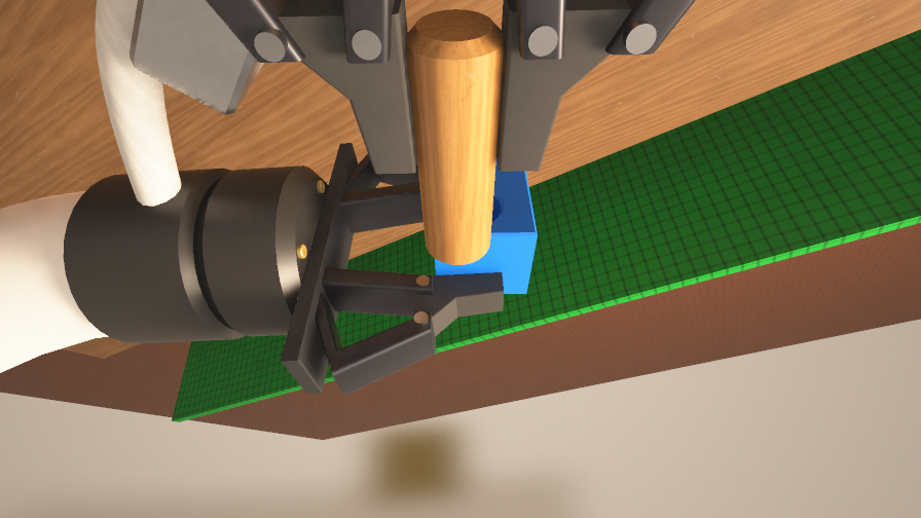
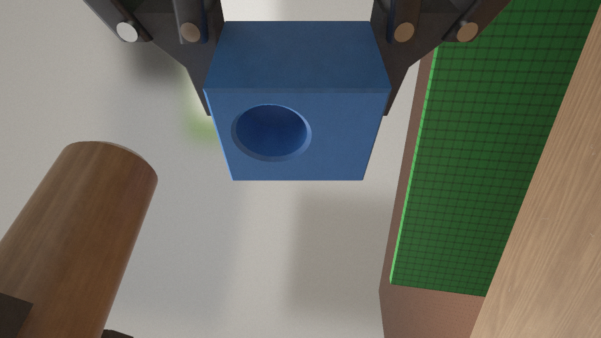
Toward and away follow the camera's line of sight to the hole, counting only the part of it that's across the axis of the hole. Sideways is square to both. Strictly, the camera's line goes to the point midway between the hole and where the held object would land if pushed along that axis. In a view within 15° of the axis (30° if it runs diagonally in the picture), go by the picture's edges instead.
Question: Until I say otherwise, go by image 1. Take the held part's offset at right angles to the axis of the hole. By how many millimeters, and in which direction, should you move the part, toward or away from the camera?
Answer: 31.0 mm away from the camera
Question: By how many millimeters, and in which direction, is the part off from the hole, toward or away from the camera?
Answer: 31.0 mm toward the camera
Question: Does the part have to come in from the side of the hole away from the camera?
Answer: No
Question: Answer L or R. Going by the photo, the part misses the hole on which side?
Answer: L
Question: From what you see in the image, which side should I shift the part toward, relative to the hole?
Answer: The right
